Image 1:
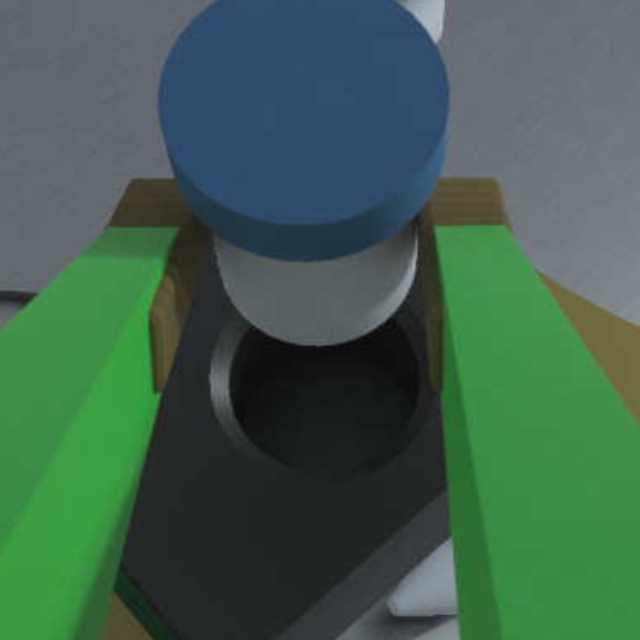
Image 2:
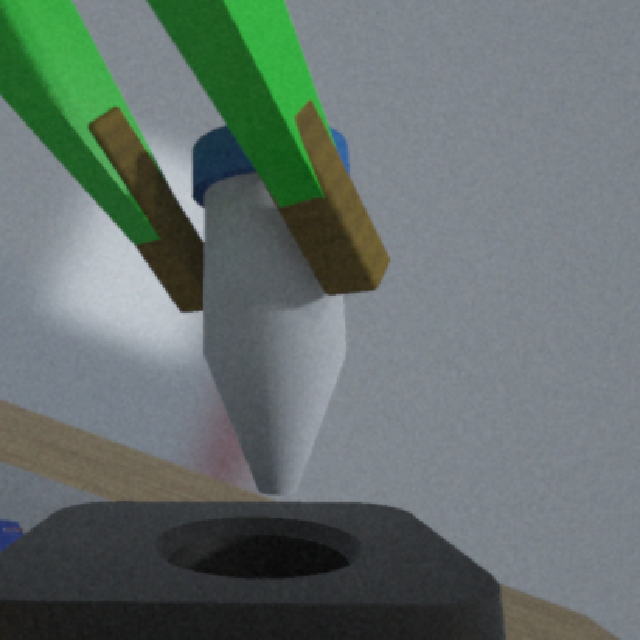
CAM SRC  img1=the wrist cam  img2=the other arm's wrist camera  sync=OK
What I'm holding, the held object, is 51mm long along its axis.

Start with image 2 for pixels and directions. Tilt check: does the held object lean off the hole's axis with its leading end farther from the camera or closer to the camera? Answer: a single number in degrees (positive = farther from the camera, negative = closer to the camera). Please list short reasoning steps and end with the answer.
Leading end at (277, 491)
30 mm back along its center line: (272, 278)
If it were straight, that would be at (272, 278)
The difference has a component of 0.0 px closer to the camera
At about 1.18 px/mm, that's 0.0 / 1.18 = 0.0 mm
Its tail end leans asin(0.0 / 30) = 0° that way
So: 0
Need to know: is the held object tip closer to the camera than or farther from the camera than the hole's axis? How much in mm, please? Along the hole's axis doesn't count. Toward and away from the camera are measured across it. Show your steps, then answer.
Image 2: leading end at (277, 491), hole at (257, 542)
Image 1: leading end at (324, 322), hole at (323, 373)
Let g be the gap along the axis, d the offset away from image 2's camera, and s the offset to the right in image 2
s ≈ 2.9 mm
In image 2 it looks 6.1 mm out along the axis: 0.97 g + 0.25 d = 6.1
In image 1 it looks 6.0 mm out along the axis: 0.36 g + 0.79 d + 0.5 s = 6.0
Solving: g = 5.4 mm, d = 3.3 mm
So: farther, 3.3 mm
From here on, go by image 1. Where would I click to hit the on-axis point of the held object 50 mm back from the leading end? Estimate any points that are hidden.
(304, 98)
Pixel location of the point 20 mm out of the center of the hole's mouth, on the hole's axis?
(317, 307)
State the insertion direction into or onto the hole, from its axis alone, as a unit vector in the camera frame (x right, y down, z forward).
[0.00, 0.42, 0.91]
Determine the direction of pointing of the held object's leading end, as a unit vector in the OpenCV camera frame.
[0.00, 0.42, 0.91]
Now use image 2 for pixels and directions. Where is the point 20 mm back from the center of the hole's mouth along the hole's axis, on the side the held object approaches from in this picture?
(254, 383)
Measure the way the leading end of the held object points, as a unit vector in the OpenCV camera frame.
[0.00, 0.97, -0.26]
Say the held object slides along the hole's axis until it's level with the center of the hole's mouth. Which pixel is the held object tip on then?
(278, 535)
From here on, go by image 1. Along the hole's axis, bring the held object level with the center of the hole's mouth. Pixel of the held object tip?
(325, 340)
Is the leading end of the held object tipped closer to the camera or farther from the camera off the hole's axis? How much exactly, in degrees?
0 deg
